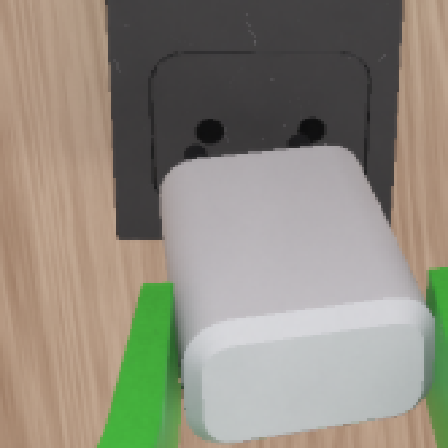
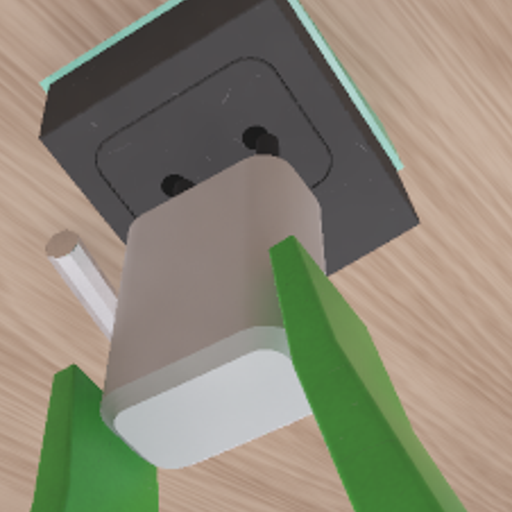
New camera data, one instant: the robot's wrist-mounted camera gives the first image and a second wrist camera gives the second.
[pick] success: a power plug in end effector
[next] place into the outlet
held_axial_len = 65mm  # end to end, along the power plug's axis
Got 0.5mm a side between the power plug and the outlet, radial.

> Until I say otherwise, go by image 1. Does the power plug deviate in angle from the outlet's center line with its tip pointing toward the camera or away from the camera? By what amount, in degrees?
away, 1°
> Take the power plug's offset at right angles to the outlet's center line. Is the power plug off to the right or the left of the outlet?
It's off to the left.
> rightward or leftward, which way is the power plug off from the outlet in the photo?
leftward
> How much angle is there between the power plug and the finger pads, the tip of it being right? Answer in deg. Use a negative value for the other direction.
-7
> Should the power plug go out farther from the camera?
No
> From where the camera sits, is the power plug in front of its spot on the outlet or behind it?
behind
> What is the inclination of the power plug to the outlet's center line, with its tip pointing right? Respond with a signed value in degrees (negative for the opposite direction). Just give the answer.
-7
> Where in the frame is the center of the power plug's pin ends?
[246, 148]
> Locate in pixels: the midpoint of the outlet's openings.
[261, 130]
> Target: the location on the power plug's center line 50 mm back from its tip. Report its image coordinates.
[294, 312]
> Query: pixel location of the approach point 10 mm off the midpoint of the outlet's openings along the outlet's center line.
[262, 157]
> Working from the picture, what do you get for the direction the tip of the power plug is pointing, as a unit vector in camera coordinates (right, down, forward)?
[-0.23, -0.34, 0.91]
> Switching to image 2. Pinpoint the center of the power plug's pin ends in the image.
[225, 164]
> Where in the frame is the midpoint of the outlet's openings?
[214, 162]
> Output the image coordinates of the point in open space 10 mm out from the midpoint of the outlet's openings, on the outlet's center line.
[218, 187]
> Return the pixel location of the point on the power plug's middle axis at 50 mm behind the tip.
[218, 341]
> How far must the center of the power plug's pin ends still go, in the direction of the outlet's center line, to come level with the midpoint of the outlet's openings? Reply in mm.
5 mm
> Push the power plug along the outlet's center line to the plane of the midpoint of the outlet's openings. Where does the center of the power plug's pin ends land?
[223, 152]
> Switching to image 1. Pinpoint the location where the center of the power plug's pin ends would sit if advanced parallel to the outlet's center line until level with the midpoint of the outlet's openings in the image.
[246, 135]
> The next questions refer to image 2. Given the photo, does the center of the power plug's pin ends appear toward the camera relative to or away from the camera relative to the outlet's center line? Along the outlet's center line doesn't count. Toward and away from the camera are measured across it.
toward
